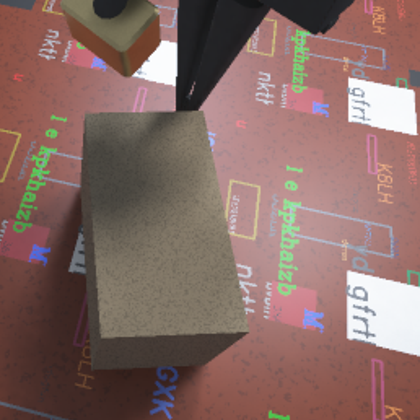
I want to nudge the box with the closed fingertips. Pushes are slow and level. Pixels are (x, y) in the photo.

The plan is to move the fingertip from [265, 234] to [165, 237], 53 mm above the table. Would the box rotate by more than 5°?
No.
